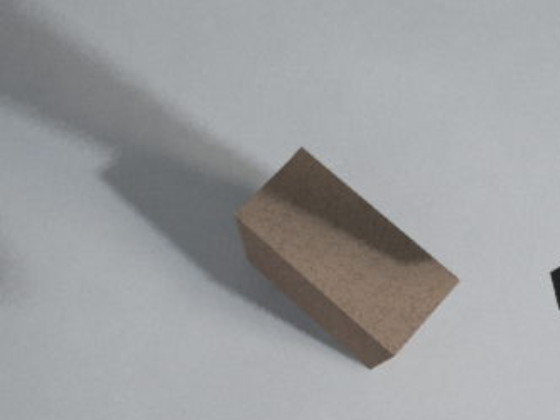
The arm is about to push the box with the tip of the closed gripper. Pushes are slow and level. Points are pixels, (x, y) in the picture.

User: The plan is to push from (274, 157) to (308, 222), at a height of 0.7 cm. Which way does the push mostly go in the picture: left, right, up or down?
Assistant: down

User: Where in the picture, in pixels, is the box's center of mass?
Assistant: (339, 269)

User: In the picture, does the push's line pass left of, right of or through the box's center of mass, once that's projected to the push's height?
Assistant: Through it

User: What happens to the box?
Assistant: It slides along with almost no turn.
